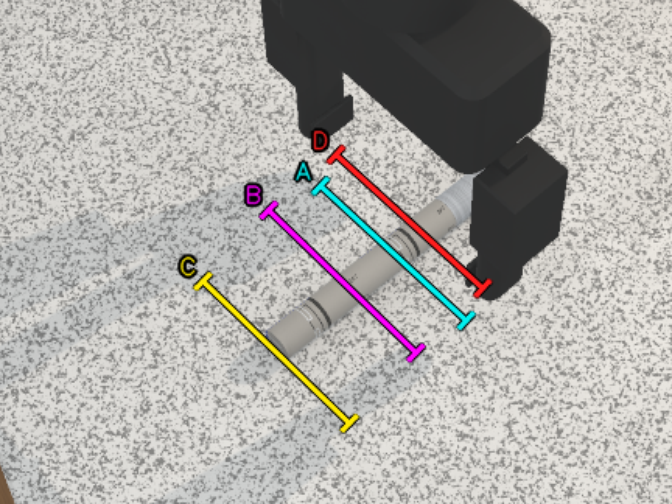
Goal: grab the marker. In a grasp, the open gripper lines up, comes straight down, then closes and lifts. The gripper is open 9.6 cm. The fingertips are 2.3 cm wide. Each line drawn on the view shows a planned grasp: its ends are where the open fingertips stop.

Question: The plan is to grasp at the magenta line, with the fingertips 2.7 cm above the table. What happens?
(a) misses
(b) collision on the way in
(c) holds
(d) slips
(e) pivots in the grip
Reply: a
